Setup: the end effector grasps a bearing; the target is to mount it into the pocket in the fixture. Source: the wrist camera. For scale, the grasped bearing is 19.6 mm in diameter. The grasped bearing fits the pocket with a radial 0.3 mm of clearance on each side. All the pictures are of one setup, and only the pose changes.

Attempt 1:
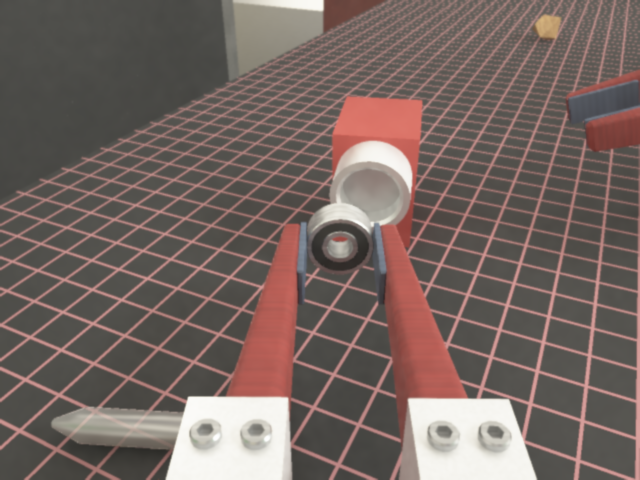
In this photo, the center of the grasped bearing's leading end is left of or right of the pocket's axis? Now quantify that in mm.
left, 6.8 mm
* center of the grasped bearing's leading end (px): [339, 231]
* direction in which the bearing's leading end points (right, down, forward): [0.01, -0.54, 0.84]

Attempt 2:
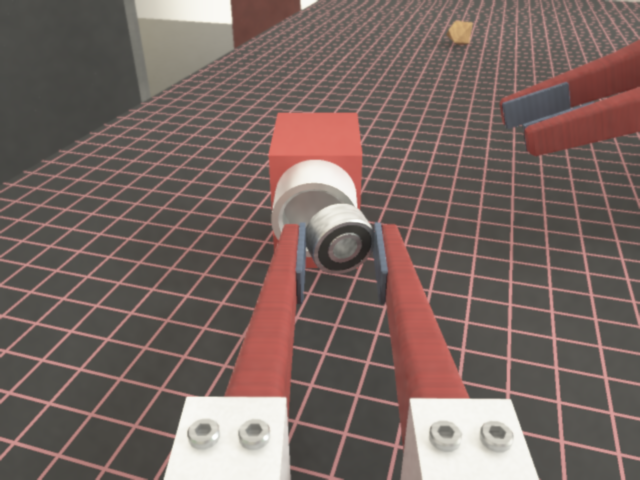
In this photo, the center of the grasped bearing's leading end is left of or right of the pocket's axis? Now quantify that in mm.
right, 6.2 mm
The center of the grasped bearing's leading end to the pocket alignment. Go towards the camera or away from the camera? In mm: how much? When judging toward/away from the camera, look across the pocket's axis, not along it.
away, 0.5 mm
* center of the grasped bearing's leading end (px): [334, 231]
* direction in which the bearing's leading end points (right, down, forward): [-0.33, -0.59, 0.74]

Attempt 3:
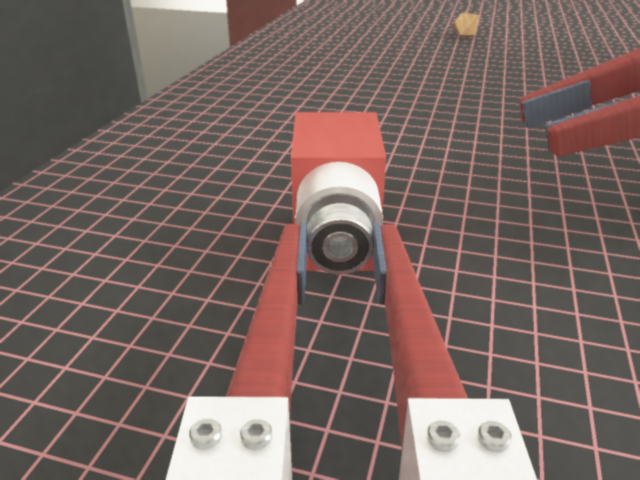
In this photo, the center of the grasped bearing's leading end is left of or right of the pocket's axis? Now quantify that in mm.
0.0 mm
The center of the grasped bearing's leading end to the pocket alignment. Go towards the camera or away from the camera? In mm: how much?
0.0 mm
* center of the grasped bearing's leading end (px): [339, 231]
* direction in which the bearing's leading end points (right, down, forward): [0.00, -0.55, 0.84]

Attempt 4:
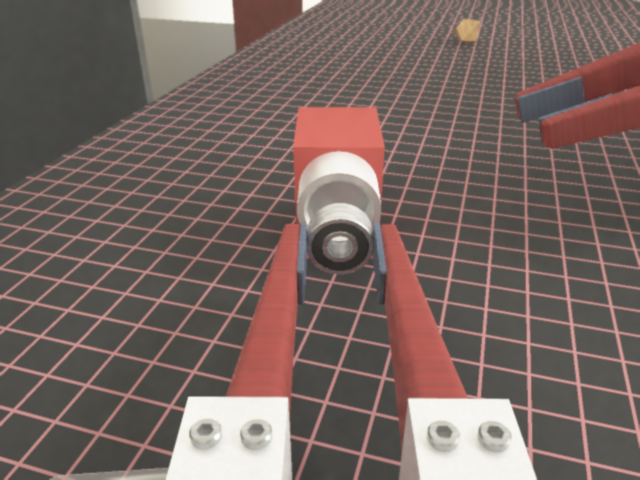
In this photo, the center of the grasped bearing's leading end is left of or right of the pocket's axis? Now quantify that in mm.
0.0 mm
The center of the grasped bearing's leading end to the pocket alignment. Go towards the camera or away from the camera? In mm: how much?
0.0 mm
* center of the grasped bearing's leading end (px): [339, 231]
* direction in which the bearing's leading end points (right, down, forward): [0.01, -0.54, 0.84]

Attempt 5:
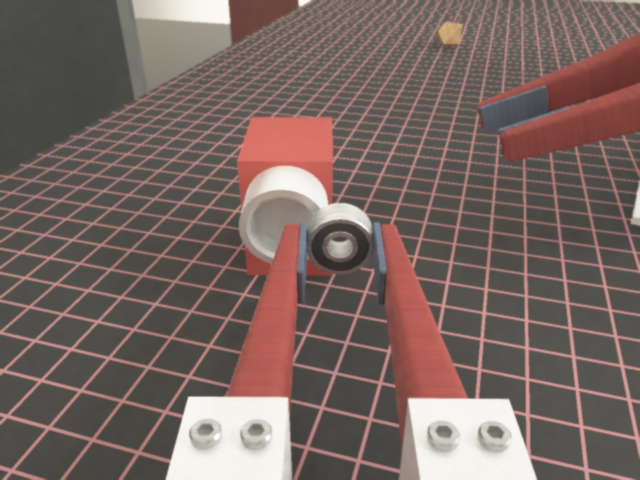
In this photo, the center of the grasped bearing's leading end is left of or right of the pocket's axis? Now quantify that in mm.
right, 17.1 mm
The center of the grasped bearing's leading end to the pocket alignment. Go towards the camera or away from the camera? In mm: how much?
away, 1.2 mm
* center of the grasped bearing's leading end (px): [339, 231]
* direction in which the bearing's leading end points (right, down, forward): [0.01, -0.54, 0.84]

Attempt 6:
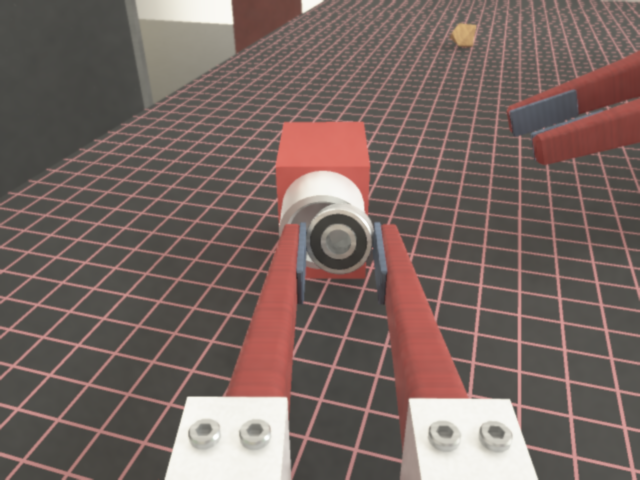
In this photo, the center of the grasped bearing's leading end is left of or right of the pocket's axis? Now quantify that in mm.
right, 5.8 mm
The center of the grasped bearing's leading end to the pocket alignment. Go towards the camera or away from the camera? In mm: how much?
away, 1.5 mm
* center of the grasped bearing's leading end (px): [341, 235]
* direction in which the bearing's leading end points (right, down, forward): [0.15, -0.24, 0.96]

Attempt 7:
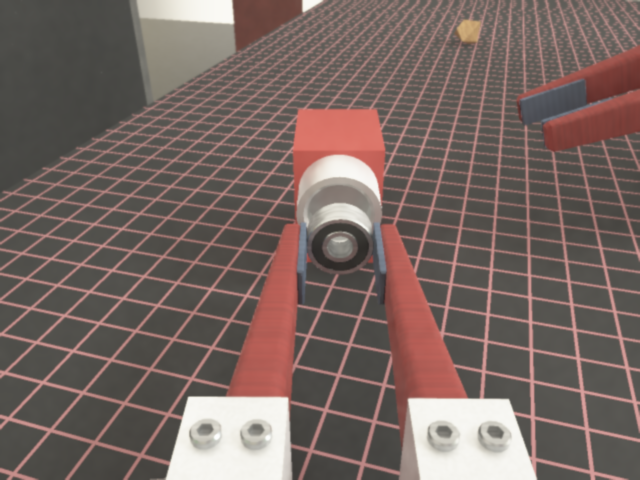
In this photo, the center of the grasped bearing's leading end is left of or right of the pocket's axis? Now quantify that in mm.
0.0 mm
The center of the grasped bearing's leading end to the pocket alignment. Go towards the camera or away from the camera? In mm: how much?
0.0 mm
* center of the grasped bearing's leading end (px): [339, 231]
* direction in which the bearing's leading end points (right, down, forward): [0.01, -0.54, 0.84]

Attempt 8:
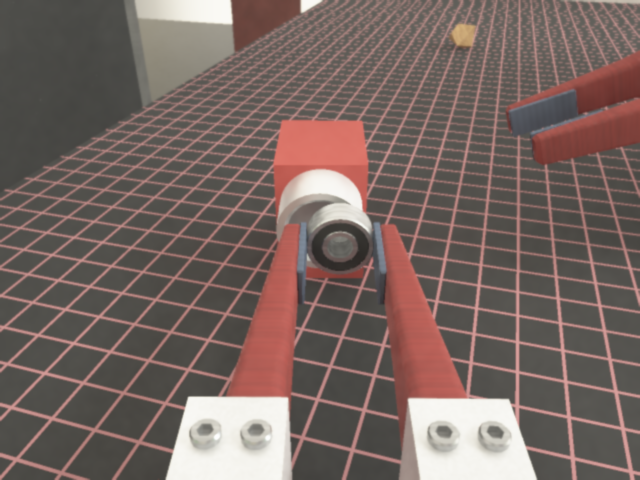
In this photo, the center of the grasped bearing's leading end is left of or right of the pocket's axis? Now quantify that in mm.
right, 5.9 mm
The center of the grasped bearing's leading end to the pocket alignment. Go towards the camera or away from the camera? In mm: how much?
away, 1.7 mm
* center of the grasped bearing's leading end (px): [339, 231]
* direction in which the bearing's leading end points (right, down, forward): [0.01, -0.54, 0.84]
